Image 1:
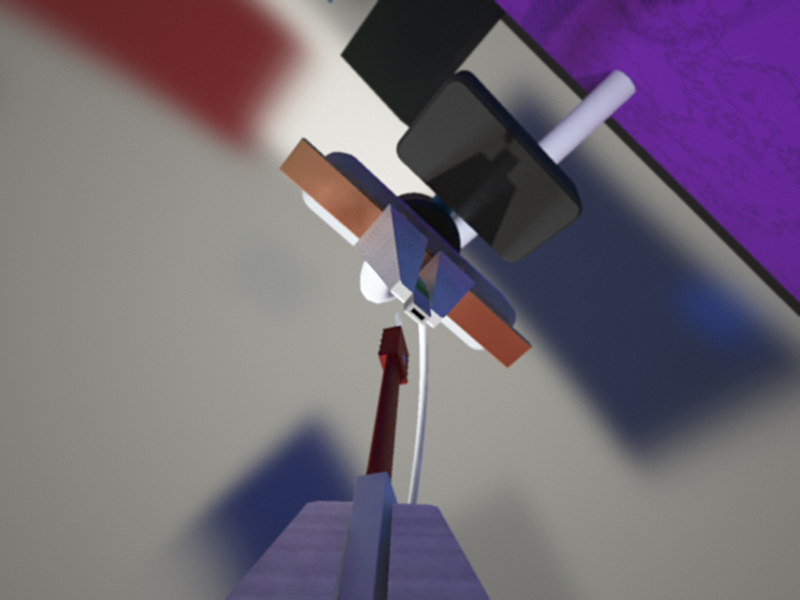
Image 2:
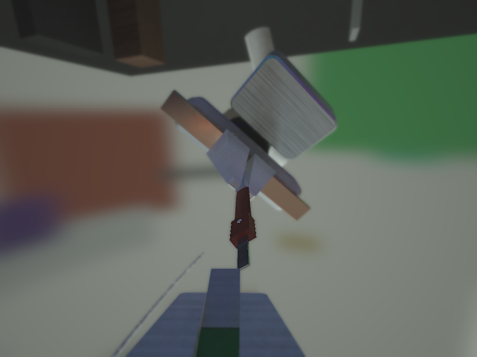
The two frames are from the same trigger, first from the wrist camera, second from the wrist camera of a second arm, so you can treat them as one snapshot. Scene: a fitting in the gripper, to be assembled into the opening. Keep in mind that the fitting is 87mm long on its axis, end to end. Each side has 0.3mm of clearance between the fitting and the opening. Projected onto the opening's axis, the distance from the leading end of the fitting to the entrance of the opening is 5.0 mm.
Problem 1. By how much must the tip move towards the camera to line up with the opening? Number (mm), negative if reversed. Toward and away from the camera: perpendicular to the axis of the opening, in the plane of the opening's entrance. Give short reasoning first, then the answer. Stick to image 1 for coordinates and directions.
Image 1: tip at [399, 318], opening at [417, 314]
Image 2: tip at [243, 268], opening at [225, 273]
Let g be the gap along the axis, d the offset away from image 1's camera, and s the offset to the right in image 1
s ≈ -5.3 mm
In image 1 it looks 0.8 mm out along the axis: 0.38 g + 0.92 d + 0.06 s = 0.8
In image 2 it looks 1.7 mm out along the axis: 0.7 g - 0.57 d + 0.43 s = 1.7
Solving: g = 5.0 mm, d = -0.8 mm
Final answer: -0.8

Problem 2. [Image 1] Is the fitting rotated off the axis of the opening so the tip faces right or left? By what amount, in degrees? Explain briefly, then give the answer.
Tip at [399, 318]
50 mm back along its center line: [382, 455]
If it were straight, that would be at [390, 447]
The difference has a component of 8.7 px left
At about 6.64 px/mm, that's 8.7 / 6.64 = 1.3 mm
Its back end leans asin(1.3 / 50) = 1° that way, so its tip points right
Final answer: Right, 1°

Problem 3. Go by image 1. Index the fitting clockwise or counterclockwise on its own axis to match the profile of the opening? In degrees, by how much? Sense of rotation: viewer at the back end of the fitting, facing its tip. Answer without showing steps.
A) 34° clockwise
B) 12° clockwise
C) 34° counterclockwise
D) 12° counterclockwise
C

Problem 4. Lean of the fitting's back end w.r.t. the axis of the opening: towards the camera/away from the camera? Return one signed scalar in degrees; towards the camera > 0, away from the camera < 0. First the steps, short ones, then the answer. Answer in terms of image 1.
If it were straight, the fitting would be seen about 23° from end-on
It's seen about 25° from end-on
Its back end leans 25 - 23 = 2° away from the camera, so its tip points towards the camera
Final answer: -2

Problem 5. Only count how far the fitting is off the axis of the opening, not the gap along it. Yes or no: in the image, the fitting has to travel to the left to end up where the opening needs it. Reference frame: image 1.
No

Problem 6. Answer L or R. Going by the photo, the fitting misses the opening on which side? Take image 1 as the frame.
L
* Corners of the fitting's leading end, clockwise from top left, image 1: [396, 312], [398, 311], [402, 324], [399, 324]
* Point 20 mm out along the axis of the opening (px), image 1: [419, 345]
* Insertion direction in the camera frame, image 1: [0.02, -0.34, 0.94]
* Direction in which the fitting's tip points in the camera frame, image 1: [0.05, -0.37, 0.93]
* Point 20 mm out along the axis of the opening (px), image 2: [229, 228]
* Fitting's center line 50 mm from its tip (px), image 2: [242, 195]
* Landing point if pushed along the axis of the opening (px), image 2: [243, 282]
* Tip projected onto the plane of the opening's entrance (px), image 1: [399, 311]

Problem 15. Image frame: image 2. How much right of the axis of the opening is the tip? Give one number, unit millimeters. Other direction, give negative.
+4.6

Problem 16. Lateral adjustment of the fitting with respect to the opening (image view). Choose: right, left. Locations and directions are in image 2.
Left
